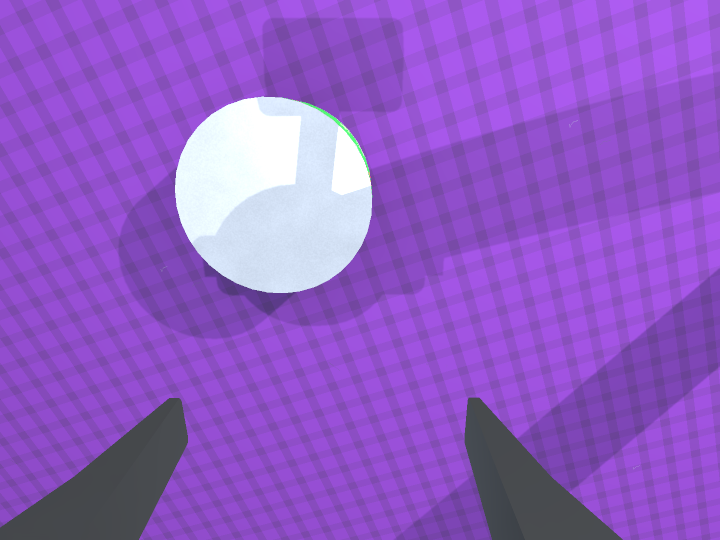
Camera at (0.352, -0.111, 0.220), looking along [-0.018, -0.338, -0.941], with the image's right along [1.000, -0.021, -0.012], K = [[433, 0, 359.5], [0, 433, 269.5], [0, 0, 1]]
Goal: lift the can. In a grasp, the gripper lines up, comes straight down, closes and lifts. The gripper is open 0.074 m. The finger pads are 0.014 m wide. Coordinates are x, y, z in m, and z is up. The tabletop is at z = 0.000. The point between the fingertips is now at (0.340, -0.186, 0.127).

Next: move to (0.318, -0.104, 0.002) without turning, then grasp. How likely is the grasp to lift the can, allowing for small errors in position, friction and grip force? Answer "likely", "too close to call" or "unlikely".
unlikely

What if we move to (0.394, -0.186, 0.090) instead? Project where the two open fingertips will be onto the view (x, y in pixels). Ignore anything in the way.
(382, 346) and (600, 345)

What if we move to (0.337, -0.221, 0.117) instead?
(202, 491) and (441, 491)

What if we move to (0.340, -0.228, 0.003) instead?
(282, 335) and (413, 334)

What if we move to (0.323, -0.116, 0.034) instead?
(206, 130) and (385, 128)
